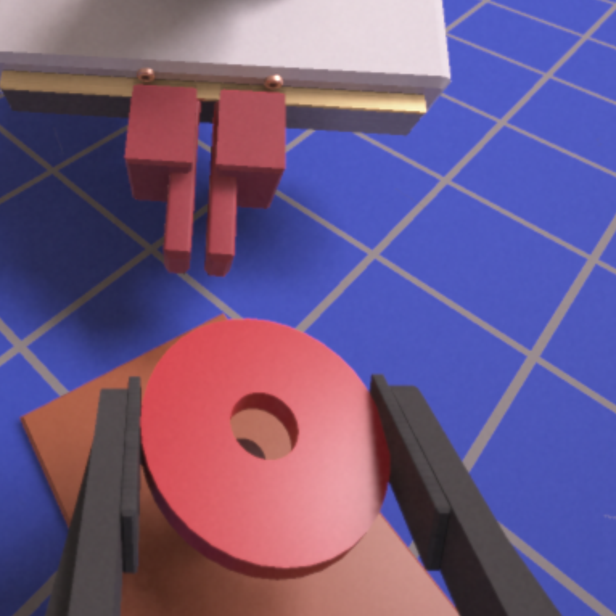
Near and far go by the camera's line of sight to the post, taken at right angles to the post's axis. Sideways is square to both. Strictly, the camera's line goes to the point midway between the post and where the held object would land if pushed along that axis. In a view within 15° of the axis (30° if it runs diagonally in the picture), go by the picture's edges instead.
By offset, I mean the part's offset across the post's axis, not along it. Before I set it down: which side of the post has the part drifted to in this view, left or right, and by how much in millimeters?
Right, 1.4 millimeters

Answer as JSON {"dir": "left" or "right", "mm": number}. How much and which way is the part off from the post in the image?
{"dir": "right", "mm": 1.4}

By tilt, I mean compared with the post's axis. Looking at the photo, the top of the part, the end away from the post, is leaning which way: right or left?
right

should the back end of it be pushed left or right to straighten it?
left

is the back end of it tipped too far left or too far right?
right
